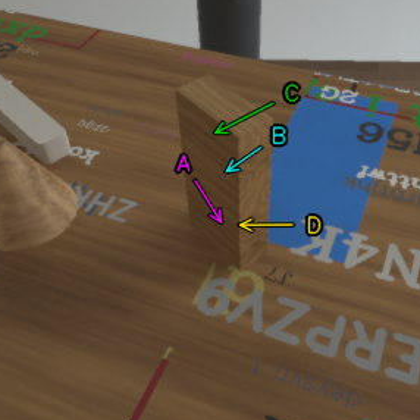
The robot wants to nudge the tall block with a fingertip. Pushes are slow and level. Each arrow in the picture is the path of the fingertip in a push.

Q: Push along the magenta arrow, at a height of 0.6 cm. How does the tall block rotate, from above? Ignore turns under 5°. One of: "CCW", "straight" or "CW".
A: straight

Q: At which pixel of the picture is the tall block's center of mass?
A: (225, 179)

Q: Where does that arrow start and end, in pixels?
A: From (195, 180) to (221, 222)
